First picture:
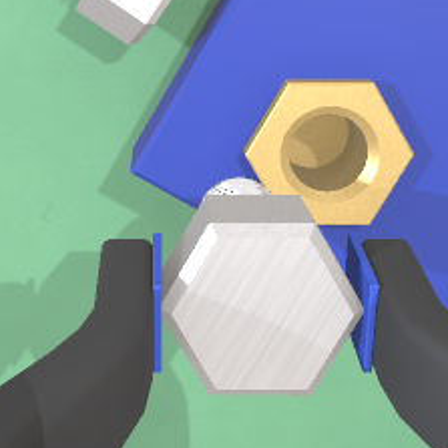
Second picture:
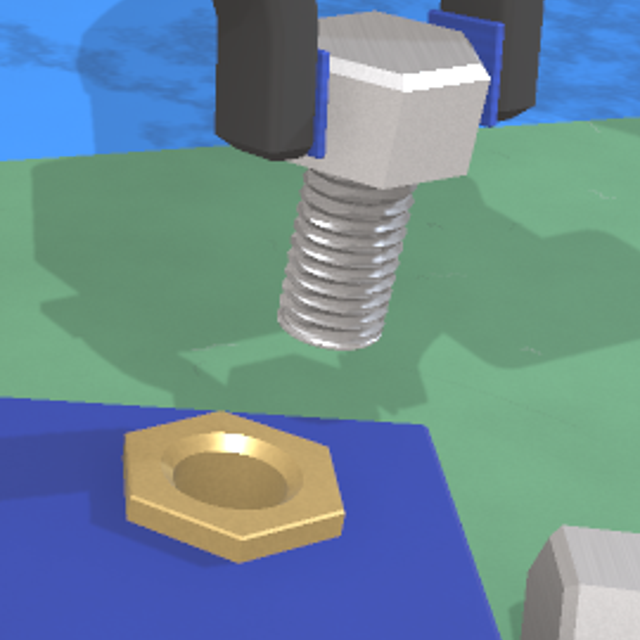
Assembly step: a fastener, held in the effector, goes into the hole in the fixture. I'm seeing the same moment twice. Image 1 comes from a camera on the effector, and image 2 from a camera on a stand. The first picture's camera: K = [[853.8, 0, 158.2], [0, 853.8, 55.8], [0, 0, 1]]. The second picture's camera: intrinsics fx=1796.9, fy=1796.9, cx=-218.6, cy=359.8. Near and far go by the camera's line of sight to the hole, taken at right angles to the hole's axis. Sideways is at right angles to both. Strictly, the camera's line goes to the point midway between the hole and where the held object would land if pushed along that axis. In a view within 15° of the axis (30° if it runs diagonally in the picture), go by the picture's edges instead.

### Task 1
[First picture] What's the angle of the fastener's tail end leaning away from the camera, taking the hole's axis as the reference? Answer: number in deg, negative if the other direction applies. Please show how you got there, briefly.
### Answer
If it were straight, the fastener would be seen about 19° from end-on
It's seen about 17° from end-on
Its tail end leans 19 - 17 = 2° toward the camera, so its tip points away from the camera
Final answer: -2
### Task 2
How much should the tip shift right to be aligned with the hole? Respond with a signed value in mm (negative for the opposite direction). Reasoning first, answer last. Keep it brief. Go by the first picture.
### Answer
Tip at [238, 216], hole at [330, 155]
Gap along the axis ≈ 16.1 mm
Pushed straight in, it lands at [231, 191]
Its miss has a component of 104.5 px left
Scale that way ≈ 4.82 px/mm
Offset = 104.5 / 4.82 = 21.7 mm
Final answer: +21.7
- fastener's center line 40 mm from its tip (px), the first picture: [258, 299]
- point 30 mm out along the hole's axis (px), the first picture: [364, 199]
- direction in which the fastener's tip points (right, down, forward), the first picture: [0.02, -0.11, 0.99]
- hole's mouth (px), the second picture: [231, 470]
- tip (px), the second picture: [328, 326]
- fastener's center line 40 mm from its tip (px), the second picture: [381, 77]
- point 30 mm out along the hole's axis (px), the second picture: [258, 290]
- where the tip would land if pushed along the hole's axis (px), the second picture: [312, 417]
